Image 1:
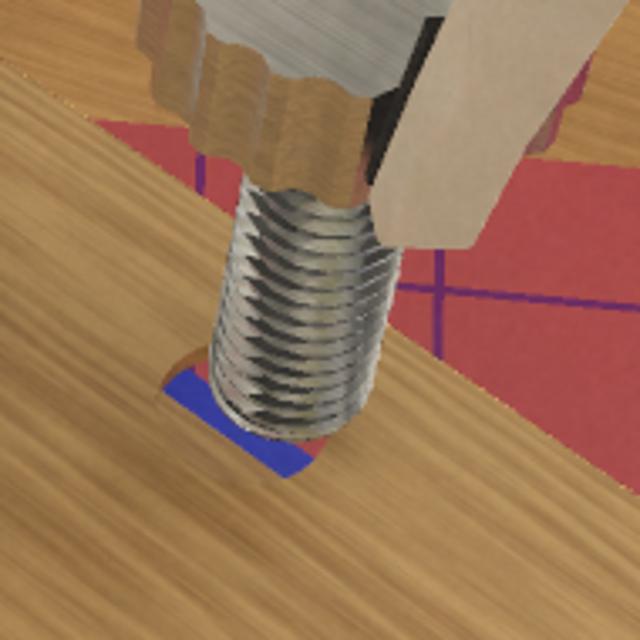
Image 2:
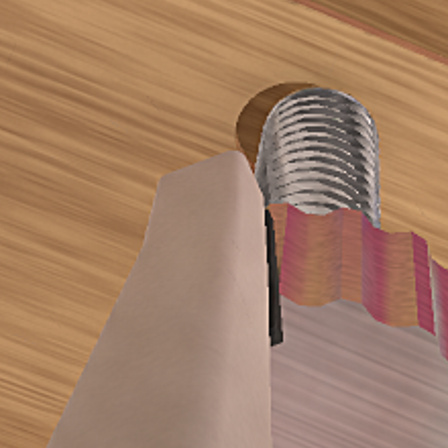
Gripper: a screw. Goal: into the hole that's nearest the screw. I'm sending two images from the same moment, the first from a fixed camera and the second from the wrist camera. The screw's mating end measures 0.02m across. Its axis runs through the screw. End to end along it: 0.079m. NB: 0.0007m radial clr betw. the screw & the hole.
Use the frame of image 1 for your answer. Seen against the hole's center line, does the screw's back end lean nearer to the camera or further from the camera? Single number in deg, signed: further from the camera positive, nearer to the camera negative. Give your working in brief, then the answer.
Tip at [287, 381]
50 mm back along its center line: [345, 108]
If it were straight, that would be at [364, 121]
The difference has a component of 7.9 px further from the camera
At about 7.09 px/mm, that's 7.9 / 7.09 = 1.1 mm
Its back end leans asin(1.1 / 50) = 1° that way, so its tip points nearer to the camera
=> 1
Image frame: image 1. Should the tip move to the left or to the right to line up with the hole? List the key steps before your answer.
Tip at [287, 381], hole at [243, 411]
Gap along the axis ≈ 4.7 mm
Pushed straight in, it lands at [281, 403]
Its miss has a component of 34.0 px to the right
Scale that way ≈ 8.24 px/mm
Offset = 34.0 / 8.24 = 4.1 mm
=> Left
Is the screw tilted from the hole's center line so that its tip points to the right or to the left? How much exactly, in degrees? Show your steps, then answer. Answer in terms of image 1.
Tip at [287, 381]
50 mm back along its center line: [345, 108]
If it were straight, that would be at [364, 121]
The difference has a component of 21.7 px to the left
At about 9.22 px/mm, that's 21.7 / 9.22 = 2.4 mm
Its back end leans asin(2.4 / 50) = 3° that way, so its tip points to the right
=> Right, 3 degrees
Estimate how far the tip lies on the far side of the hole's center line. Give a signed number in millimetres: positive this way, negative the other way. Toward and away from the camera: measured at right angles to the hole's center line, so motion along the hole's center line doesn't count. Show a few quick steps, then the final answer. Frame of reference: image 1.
Image 1: tip at [287, 381], hole at [243, 411]
Image 2: tip at [320, 136], hole at [295, 136]
Let g be the gap along the axis, d the offset away from image 1's camera, and s the offset to the right in image 1
s ≈ 4.1 mm
In image 1 it looks 4.9 mm out along the axis: 0.58 g + 0.81 d - 0.01 s = 4.9
In image 2 it looks -0.1 mm out along the axis: 0.49 g - 0.87 d - 0.01 s = -0.1
Solving: g = 4.7 mm, d = 2.7 mm
=> 2.7
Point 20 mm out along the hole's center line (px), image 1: [270, 316]
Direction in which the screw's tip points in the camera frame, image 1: [0.07, 0.51, 0.86]
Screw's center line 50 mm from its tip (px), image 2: [307, 314]
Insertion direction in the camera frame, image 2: [0.06, -0.43, 0.90]
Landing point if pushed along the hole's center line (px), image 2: [319, 122]
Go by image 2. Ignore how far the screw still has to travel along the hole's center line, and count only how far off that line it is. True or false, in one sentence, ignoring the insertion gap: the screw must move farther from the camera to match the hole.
True, it must move farther from the camera.
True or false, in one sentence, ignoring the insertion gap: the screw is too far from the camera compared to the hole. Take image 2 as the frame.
False, it is not too far from the camera.
